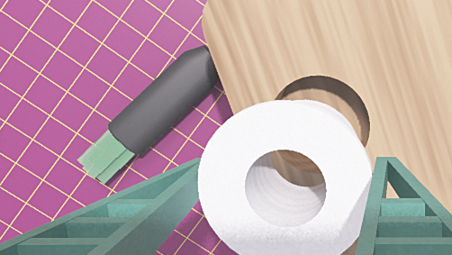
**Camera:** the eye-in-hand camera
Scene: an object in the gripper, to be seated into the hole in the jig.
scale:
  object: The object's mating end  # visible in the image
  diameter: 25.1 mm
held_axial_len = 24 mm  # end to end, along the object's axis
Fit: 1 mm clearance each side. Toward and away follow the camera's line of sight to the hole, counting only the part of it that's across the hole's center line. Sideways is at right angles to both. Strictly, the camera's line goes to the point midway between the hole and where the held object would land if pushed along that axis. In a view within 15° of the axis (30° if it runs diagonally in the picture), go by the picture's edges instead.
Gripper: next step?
It's lined up and straight, so guide it straight in.
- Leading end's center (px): (305, 153)
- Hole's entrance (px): (319, 125)
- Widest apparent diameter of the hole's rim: 102 px
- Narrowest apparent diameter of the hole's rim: 97 px
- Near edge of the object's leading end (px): (332, 107)
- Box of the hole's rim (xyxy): [268, 75, 369, 174]
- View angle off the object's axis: 19 deg
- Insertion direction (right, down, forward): [0.03, -0.26, 0.97]
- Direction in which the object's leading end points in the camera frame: [0.03, -0.26, 0.97]
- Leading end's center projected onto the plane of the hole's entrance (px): (321, 126)
